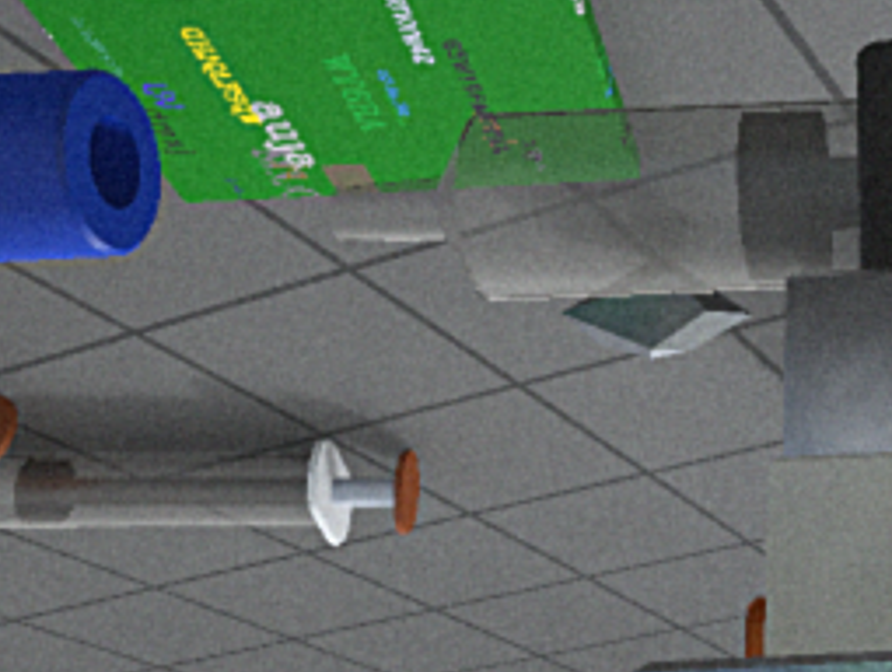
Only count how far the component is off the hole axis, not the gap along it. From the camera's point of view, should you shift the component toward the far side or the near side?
The near side
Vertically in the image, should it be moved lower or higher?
Higher
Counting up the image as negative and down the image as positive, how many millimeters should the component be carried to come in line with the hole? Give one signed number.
-4.5 mm
